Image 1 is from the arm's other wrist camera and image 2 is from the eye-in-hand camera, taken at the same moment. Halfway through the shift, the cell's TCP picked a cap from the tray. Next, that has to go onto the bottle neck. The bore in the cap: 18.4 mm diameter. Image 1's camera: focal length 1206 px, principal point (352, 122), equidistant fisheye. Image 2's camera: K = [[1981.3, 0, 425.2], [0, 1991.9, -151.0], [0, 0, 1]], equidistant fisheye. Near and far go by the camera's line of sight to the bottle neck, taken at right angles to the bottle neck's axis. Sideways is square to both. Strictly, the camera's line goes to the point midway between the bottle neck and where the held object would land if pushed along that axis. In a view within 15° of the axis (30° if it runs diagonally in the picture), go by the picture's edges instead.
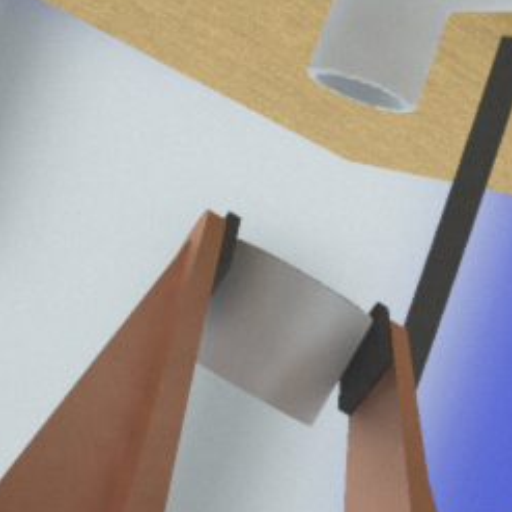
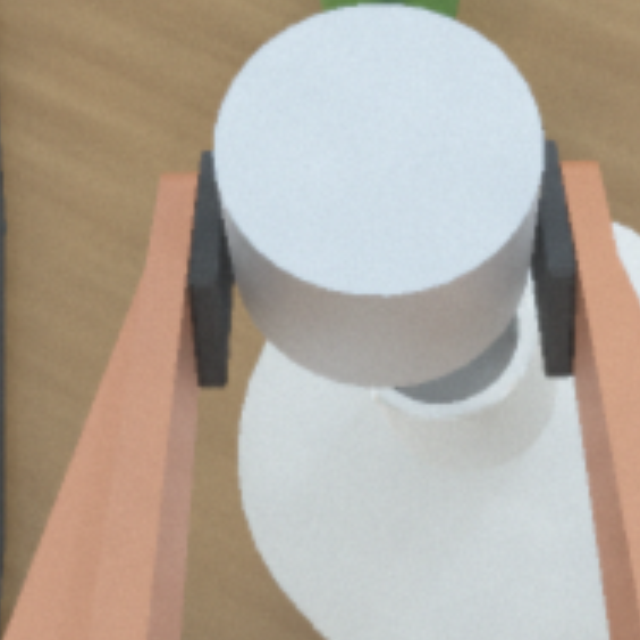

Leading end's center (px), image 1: (302, 278)
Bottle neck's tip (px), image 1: (360, 92)
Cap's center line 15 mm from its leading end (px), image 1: (248, 371)
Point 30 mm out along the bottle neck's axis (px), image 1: (291, 286)
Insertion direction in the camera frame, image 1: [0.33, -0.93, 0.17]
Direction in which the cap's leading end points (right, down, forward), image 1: [0.49, -0.84, 0.21]
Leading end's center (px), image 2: (381, 250)
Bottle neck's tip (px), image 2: (443, 332)
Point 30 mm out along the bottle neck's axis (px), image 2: (377, 186)
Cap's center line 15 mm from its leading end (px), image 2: (378, 159)
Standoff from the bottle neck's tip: 28.6 mm
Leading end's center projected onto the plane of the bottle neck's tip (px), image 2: (445, 382)
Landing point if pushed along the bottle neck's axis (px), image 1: (370, 88)
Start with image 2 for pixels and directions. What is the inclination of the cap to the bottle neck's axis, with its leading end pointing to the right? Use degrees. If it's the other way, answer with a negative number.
-10
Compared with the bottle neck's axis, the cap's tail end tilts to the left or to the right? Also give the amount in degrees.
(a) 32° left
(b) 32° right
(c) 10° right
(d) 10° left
c
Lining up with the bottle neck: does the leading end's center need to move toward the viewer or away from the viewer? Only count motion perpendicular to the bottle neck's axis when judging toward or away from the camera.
Away
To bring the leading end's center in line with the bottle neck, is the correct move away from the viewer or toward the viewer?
Away
